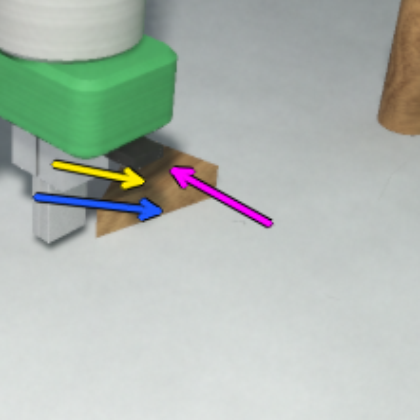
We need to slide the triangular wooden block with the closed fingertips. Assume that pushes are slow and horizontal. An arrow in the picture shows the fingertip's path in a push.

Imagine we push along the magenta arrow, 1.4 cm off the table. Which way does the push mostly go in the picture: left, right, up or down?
left

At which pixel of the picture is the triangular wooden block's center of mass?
(151, 183)

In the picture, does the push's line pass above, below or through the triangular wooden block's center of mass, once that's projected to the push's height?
Above it

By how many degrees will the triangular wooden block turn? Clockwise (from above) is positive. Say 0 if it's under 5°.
-18
